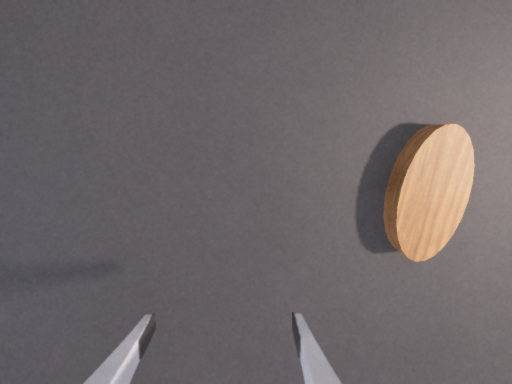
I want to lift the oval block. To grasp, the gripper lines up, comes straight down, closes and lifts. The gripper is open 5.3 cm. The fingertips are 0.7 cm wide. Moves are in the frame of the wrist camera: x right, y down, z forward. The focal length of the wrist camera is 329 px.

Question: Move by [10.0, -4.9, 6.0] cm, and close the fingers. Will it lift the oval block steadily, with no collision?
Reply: No
